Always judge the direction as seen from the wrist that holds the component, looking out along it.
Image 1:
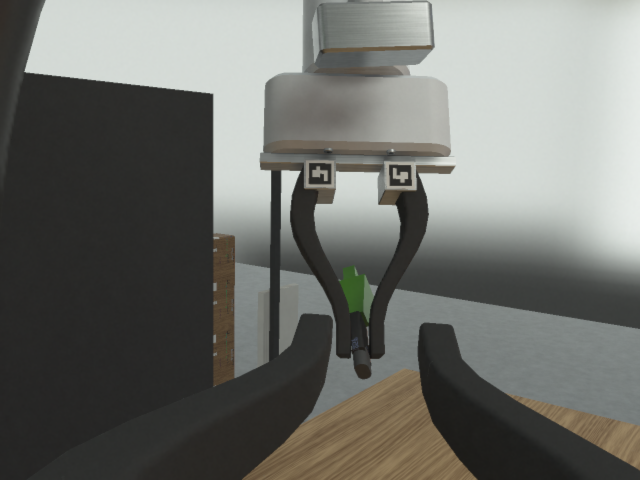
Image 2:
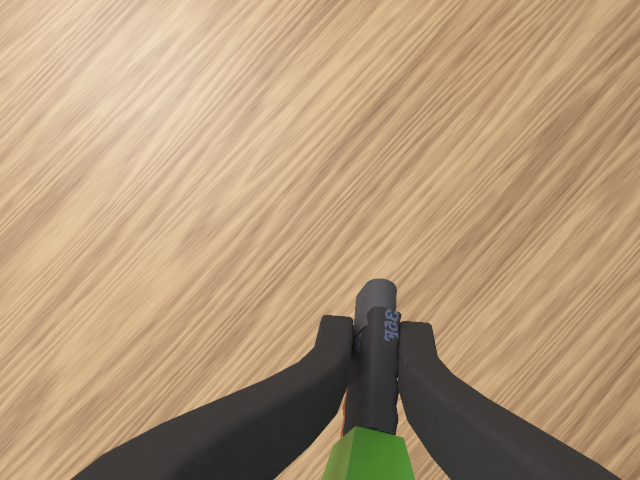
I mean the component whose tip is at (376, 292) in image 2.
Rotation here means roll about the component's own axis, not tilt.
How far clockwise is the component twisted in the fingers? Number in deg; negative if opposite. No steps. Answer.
+21.2

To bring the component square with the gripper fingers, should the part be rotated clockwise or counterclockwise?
counterclockwise
